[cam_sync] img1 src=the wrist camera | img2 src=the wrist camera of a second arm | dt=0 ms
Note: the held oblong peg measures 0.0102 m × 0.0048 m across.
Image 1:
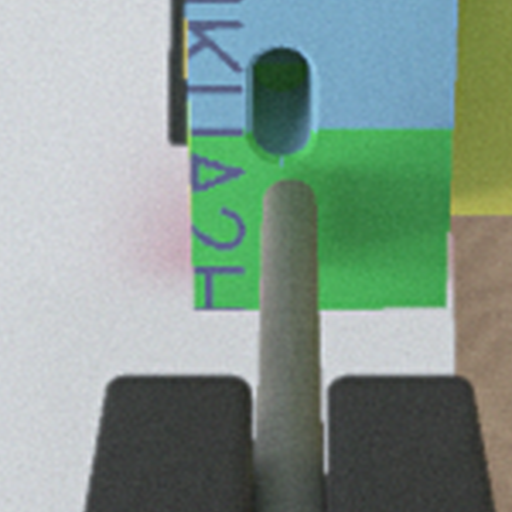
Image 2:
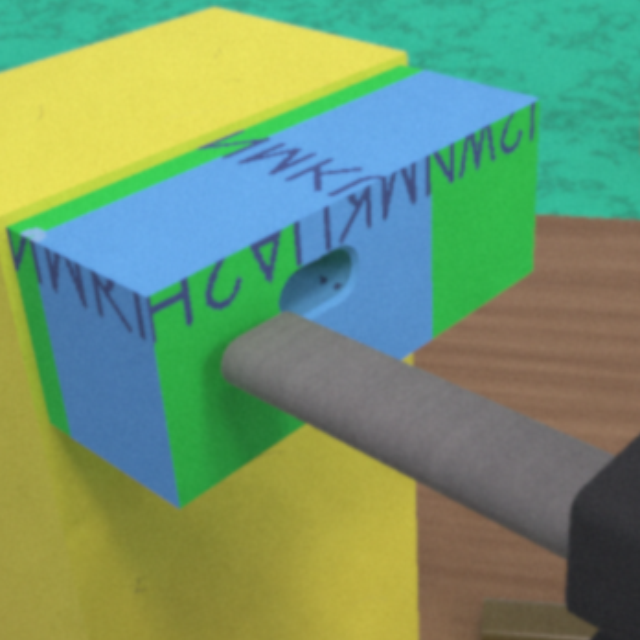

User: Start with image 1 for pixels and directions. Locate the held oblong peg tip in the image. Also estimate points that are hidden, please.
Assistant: [289, 229]

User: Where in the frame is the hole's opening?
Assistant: [281, 104]

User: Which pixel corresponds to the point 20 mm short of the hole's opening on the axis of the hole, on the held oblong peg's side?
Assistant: [282, 204]

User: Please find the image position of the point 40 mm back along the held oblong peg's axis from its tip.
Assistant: [289, 493]

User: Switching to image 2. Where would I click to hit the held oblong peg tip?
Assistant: [261, 347]

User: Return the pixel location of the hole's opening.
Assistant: [320, 285]

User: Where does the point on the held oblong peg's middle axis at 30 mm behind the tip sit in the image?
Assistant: [527, 475]

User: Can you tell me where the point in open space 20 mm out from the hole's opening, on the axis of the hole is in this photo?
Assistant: [479, 353]

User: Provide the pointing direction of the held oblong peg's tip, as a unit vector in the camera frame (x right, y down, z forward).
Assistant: [-0.74, -0.30, 0.60]

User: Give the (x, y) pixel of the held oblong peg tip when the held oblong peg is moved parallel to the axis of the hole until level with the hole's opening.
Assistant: [241, 337]

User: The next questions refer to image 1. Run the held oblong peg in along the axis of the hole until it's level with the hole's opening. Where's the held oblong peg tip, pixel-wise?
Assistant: [289, 215]

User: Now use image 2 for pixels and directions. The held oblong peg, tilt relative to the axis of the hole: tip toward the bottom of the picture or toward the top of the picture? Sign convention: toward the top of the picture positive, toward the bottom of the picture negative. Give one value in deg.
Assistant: 0

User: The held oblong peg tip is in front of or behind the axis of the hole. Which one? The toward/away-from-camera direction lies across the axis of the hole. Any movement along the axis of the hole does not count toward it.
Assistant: In front

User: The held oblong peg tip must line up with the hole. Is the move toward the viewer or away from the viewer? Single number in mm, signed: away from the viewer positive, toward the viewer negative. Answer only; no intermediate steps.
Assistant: 7.8
